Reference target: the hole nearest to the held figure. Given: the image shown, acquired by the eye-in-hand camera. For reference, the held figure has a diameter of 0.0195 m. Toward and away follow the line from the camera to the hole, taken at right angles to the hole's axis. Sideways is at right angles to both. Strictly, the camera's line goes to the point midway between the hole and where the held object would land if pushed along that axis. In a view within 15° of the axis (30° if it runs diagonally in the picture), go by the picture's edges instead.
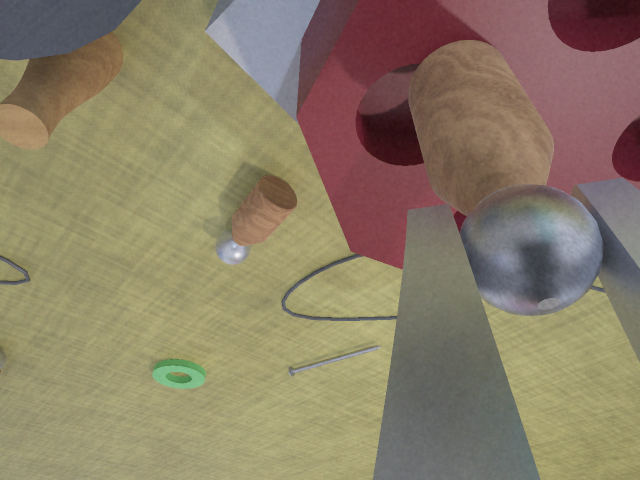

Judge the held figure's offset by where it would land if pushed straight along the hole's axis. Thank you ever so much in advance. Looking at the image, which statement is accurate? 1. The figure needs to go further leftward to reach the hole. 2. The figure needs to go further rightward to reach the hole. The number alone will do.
1
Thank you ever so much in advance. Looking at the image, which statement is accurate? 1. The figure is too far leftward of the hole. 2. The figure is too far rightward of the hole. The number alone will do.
2
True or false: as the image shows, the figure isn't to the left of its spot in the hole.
True
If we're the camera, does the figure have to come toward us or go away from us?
away from us
